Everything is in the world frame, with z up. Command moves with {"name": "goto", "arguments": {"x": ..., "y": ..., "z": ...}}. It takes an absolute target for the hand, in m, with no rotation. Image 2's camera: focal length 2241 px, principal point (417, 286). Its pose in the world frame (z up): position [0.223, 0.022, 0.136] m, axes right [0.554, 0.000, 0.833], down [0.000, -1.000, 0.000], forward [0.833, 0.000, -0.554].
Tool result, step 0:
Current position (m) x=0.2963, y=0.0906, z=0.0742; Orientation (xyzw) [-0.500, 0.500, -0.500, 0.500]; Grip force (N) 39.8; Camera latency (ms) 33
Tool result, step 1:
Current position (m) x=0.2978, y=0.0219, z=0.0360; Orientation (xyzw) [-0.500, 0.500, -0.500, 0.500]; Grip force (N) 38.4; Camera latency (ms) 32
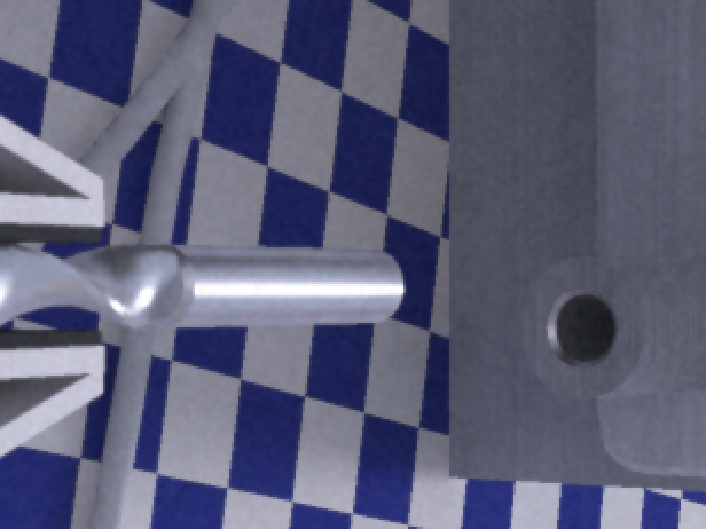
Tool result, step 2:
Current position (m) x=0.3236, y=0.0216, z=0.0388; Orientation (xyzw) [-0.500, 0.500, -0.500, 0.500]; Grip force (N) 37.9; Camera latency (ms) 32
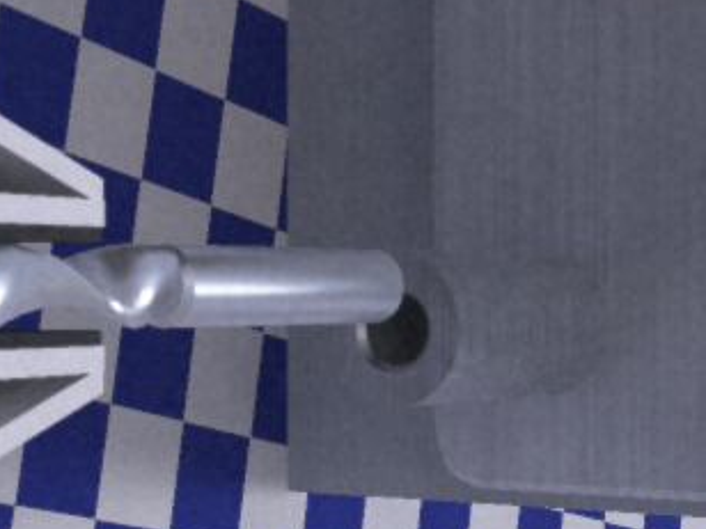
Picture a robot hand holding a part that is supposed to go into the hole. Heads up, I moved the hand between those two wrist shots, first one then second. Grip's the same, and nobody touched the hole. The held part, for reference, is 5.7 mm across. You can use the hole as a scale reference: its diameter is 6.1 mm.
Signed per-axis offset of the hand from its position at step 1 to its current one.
x=0.0258, y=-0.0003, z=0.0028

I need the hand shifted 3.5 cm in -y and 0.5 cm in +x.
{"name": "goto", "arguments": {"x": 0.3286, "y": -0.0134, "z": 0.0388}}
